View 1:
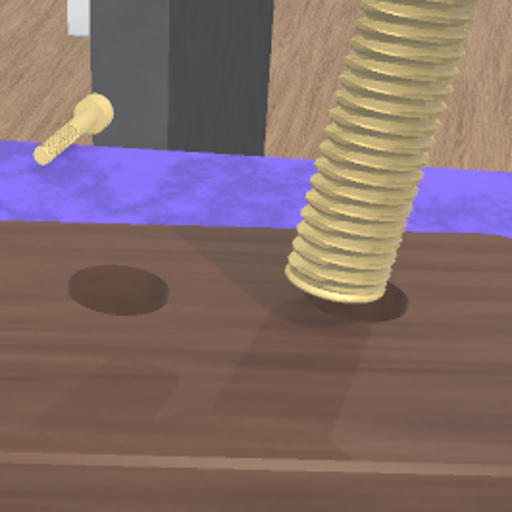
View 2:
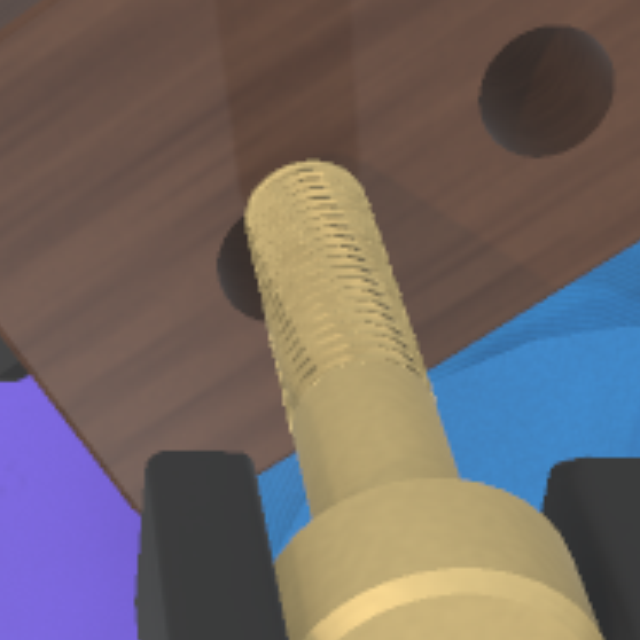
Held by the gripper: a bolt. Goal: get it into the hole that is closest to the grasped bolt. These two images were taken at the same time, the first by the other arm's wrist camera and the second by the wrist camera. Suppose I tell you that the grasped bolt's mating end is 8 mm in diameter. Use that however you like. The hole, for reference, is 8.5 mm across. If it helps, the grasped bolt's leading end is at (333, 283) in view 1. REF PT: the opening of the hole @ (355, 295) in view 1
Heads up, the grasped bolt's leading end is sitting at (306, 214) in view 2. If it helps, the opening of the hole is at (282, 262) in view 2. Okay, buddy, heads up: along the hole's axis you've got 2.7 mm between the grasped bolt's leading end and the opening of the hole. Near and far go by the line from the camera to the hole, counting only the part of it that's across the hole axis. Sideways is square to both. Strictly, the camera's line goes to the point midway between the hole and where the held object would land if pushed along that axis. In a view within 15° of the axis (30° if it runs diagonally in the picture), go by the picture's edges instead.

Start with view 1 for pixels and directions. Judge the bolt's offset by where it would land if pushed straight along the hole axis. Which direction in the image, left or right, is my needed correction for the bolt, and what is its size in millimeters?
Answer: Right, 1.9 mm

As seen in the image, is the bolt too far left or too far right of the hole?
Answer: Too far left

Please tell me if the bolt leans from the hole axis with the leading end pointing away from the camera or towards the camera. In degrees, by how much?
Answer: Towards, 6 degrees

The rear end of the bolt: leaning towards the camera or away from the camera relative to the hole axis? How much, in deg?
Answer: Away, 6 degrees

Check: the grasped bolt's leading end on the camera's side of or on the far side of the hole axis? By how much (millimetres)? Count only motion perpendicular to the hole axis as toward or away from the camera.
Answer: Camera's side, 4.0 mm

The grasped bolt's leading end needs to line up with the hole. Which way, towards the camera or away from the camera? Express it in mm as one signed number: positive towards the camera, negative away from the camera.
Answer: -4.0

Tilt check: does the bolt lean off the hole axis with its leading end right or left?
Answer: Left

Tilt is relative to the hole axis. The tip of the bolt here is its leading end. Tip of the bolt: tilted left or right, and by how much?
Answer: Left by 3°
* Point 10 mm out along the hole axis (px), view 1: (384, 181)
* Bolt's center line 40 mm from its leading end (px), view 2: (410, 589)
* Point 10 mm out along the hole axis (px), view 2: (307, 323)
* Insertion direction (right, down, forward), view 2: [-0.02, -0.50, 0.86]
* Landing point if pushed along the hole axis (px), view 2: (299, 199)
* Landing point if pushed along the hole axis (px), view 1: (326, 313)

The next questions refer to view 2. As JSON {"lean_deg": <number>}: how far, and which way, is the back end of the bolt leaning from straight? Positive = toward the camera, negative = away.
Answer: {"lean_deg": -5}

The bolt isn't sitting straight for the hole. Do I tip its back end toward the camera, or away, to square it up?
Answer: Toward
